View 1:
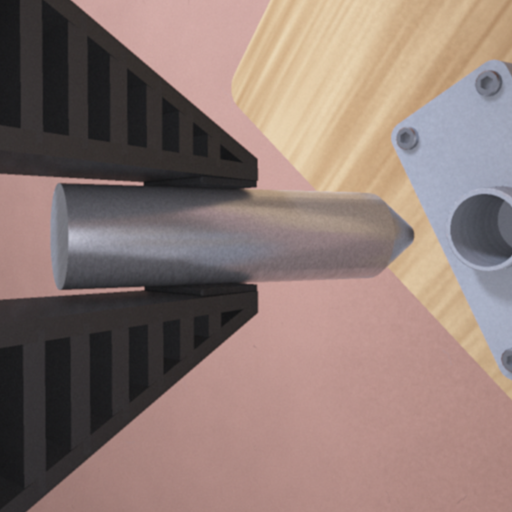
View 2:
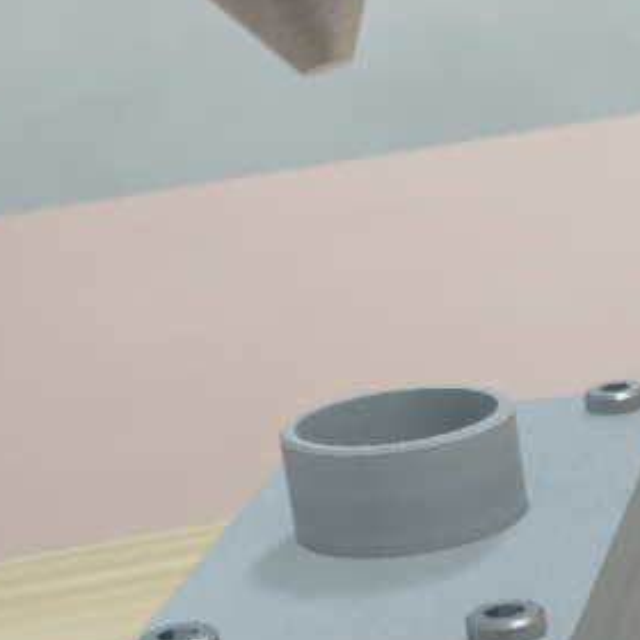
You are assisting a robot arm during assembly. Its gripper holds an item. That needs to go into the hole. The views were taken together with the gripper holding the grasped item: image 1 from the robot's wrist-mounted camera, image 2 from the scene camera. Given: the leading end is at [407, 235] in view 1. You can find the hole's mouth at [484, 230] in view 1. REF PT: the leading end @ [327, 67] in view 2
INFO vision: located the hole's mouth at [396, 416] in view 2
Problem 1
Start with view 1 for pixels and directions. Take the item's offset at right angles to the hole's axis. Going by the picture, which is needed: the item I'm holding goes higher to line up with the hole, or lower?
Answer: lower

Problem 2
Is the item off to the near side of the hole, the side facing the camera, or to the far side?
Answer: far

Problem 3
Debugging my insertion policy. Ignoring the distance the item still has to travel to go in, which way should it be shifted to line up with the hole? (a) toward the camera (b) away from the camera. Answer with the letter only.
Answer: a

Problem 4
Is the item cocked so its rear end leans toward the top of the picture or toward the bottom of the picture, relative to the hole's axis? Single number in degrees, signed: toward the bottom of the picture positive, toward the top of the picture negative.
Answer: -8

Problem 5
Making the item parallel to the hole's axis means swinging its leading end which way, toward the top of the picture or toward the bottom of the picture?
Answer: up

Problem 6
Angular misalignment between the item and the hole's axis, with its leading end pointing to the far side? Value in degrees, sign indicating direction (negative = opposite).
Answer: -18

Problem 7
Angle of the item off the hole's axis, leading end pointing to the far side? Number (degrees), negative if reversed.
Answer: -18

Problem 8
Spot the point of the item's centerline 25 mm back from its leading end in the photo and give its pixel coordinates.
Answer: [310, 235]

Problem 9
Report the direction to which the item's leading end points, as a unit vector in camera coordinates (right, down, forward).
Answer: [0.90, -0.01, 0.44]

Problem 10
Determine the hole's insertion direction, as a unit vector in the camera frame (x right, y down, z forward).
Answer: [0.71, -0.11, 0.70]

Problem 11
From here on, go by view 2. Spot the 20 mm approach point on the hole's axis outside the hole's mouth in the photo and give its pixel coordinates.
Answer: [362, 199]

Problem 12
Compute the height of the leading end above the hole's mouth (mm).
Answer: 31.3

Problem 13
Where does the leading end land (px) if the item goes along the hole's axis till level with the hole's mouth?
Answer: [381, 408]

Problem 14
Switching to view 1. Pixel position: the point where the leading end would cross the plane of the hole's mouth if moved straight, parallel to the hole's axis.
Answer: [472, 223]
